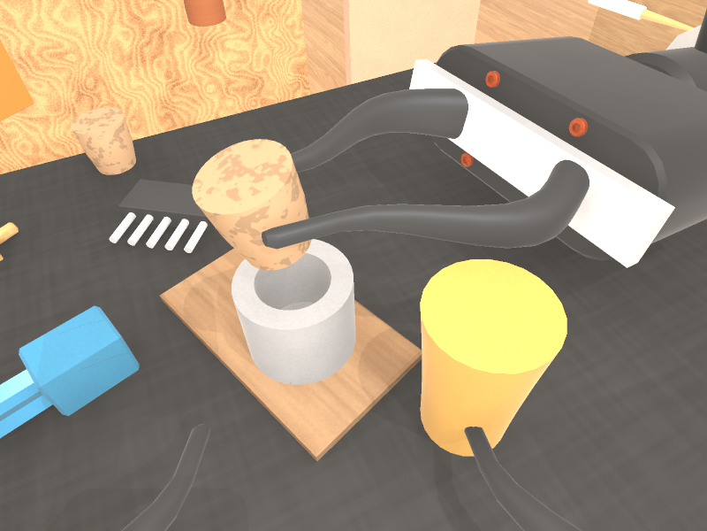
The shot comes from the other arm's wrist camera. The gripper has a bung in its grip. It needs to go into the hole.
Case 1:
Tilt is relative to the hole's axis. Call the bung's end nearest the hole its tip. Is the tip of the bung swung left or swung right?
It's swung right.

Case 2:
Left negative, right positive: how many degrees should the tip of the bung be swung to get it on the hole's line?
-12°

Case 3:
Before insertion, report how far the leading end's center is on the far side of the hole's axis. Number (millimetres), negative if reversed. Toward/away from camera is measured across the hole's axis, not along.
-2.0

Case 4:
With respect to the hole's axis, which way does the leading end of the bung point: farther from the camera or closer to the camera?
Farther

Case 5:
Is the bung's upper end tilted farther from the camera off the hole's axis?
No
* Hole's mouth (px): (292, 279)
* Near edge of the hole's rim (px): (298, 309)
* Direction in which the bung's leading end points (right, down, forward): [0.22, 0.59, 0.78]
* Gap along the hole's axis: 17.3 mm
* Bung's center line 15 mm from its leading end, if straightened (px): (269, 195)
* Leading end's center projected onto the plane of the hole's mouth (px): (286, 286)
